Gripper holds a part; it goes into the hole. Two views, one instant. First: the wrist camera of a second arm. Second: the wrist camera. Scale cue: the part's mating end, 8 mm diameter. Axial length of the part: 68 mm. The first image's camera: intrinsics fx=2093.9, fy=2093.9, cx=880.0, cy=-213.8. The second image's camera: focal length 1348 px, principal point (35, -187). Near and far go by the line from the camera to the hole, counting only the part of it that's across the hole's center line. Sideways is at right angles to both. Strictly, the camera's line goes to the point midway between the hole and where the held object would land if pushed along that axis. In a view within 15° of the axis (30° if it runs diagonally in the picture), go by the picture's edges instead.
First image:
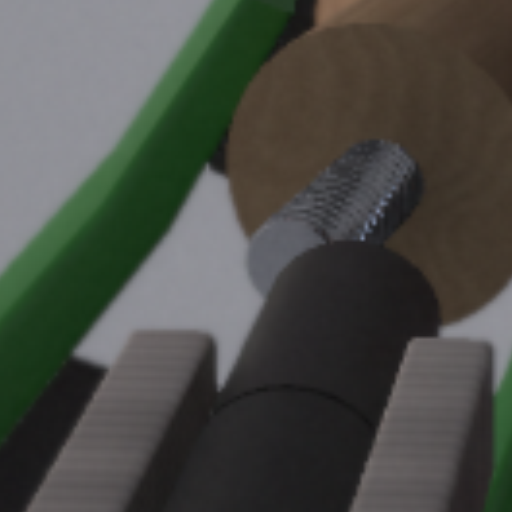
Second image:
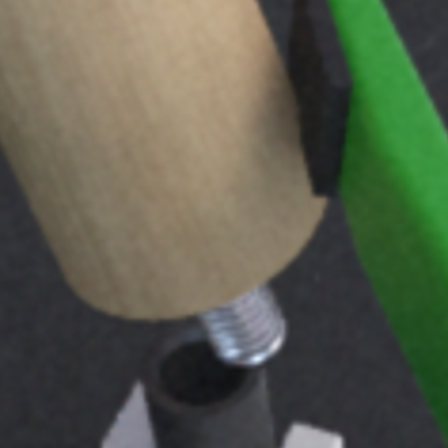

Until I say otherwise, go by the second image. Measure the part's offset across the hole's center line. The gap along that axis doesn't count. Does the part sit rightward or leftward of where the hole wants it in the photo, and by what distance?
Rightward, 5.6 mm
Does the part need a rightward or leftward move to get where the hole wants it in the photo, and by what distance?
Leftward, 5.6 mm
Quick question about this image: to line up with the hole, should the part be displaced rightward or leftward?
It should be displaced leftward.
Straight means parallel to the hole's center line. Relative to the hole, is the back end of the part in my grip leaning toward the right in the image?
No
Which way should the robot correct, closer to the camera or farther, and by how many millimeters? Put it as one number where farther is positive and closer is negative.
+1.6 mm
